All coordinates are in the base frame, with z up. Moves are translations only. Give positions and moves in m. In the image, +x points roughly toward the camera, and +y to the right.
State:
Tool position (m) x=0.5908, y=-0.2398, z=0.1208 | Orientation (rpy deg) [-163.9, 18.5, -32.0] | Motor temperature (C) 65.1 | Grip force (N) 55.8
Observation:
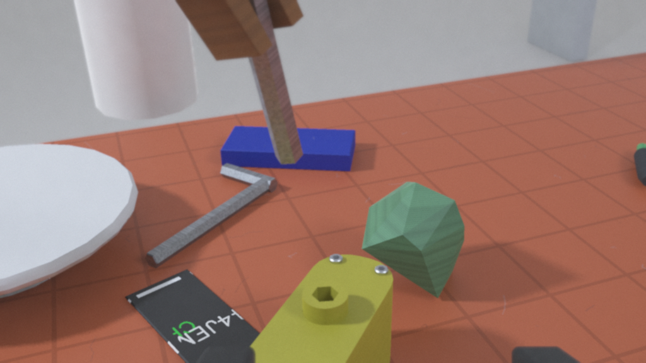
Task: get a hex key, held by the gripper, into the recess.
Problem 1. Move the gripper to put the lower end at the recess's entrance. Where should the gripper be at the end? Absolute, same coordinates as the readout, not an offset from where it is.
x=0.5944, y=-0.2307, z=0.0770
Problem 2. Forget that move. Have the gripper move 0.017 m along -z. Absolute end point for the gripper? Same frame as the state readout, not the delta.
x=0.5908, y=-0.2398, z=0.1038
